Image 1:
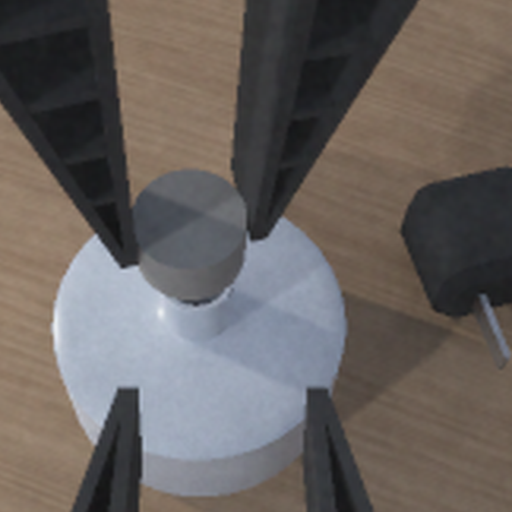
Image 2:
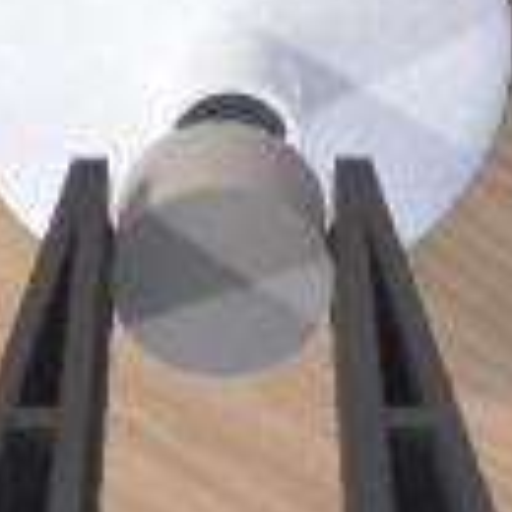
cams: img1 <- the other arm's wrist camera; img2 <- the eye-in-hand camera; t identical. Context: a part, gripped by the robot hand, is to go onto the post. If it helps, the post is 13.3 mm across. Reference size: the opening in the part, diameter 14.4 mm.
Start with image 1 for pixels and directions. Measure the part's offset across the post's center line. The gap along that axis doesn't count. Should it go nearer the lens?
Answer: No
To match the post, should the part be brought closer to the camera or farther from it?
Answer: Farther
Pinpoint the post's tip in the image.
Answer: (196, 277)
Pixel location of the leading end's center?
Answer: (190, 252)
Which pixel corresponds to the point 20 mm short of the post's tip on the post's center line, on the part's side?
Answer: (193, 219)
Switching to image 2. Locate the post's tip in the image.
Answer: (231, 147)
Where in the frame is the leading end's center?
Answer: (221, 214)
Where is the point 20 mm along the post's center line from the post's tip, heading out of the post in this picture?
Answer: (232, 262)
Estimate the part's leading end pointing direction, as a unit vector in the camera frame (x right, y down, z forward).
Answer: [0.00, -0.52, 0.86]
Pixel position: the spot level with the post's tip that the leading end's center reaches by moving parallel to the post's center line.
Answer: (221, 153)
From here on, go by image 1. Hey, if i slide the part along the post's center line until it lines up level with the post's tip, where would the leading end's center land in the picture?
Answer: (192, 282)
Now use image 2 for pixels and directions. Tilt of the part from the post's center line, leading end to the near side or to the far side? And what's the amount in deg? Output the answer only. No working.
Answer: 0°
